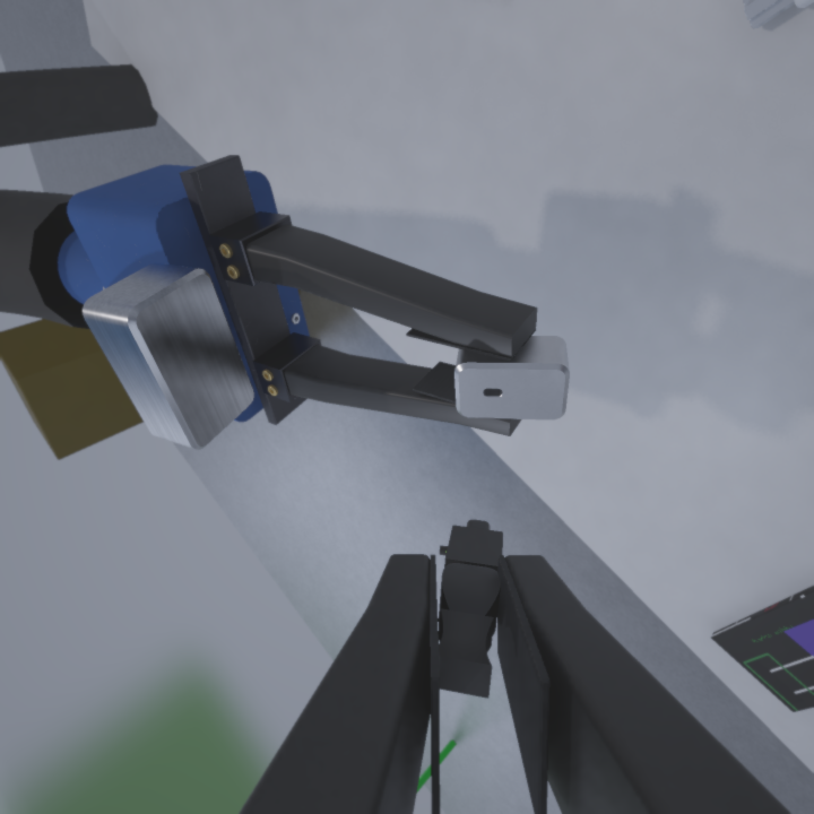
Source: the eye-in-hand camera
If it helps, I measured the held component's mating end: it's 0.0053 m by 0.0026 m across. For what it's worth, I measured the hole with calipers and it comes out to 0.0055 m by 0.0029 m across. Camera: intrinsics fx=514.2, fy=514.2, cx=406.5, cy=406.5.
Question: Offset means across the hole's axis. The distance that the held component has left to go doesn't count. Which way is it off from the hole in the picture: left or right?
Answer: Left
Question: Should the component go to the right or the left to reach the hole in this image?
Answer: The right
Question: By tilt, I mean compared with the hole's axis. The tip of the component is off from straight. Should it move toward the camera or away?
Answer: toward
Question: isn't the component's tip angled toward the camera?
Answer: no
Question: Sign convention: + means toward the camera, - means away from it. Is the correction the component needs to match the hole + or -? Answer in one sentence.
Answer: The correction is +.
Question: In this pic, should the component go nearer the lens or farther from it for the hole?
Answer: Nearer
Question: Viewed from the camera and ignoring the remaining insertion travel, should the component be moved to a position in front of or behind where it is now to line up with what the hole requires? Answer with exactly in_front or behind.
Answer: in_front
